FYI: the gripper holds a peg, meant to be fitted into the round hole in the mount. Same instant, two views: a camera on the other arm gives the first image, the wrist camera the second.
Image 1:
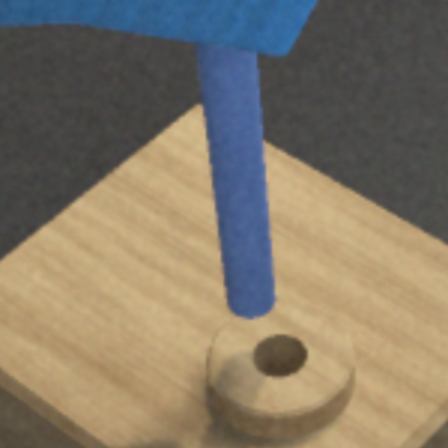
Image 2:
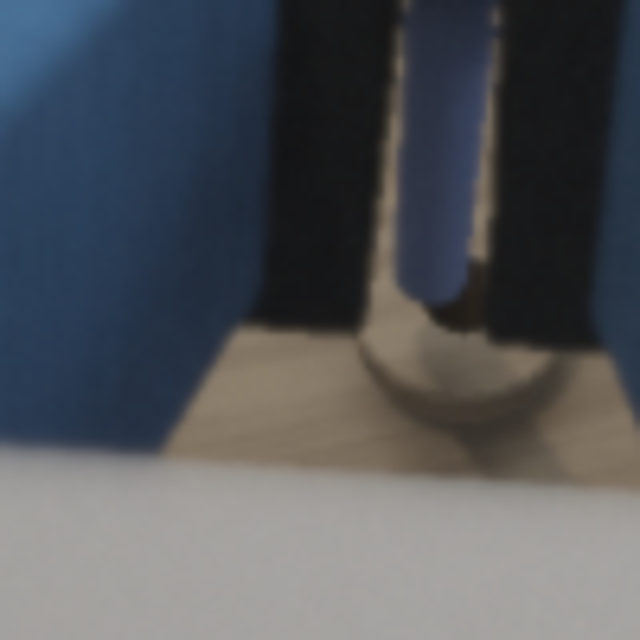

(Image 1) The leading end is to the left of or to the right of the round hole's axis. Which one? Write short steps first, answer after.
Leading end at (251, 303), round hole at (279, 355)
Gap along the axis ≈ 7.0 mm
Pushed straight in, it lands at (257, 348)
Its miss has a component of 21.9 px to the left
Scale that way ≈ 9.74 px/mm
Offset = 21.9 / 9.74 = 2.2 mm
Answer: Left
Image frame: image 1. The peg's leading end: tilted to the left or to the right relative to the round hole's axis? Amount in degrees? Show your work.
Leading end at (251, 303)
20 mm back along its center line: (236, 157)
If it were straight, that would be at (233, 152)
The difference has a component of 3.0 px to the right
At about 11.38 px/mm, that's 3.0 / 11.38 = 0.3 mm
Its back end leans asin(0.3 / 20) = 1° that way, so its leading end points to the left
Answer: 1 degree left
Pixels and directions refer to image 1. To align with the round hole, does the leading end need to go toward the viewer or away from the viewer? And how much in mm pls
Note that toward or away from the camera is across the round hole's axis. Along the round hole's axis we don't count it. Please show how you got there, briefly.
Image 1: leading end at (251, 303), round hole at (279, 355)
Image 2: leading end at (429, 273), round hole at (463, 294)
Let g be the gap along the axis, d the offset away from image 1's camera, and s the offset to the right in image 1
s ≈ -2.2 mm
In image 1 it looks 5.4 mm out along the axis: 0.64 g + 0.77 d + 0.01 s = 5.4
In image 2 it looks -2.2 mm across the axis (right is positive): -0.86 d + 0.5 s = -2.2
Solving: g = 6.9 mm, d = 1.3 mm
Answer: 1.3 mm toward
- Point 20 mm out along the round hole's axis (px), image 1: (265, 216)
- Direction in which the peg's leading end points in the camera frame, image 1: [0.06, 0.54, 0.84]
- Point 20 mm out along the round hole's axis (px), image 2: (465, 174)
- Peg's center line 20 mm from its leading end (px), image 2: (439, 148)
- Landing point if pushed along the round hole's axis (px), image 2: (430, 312)
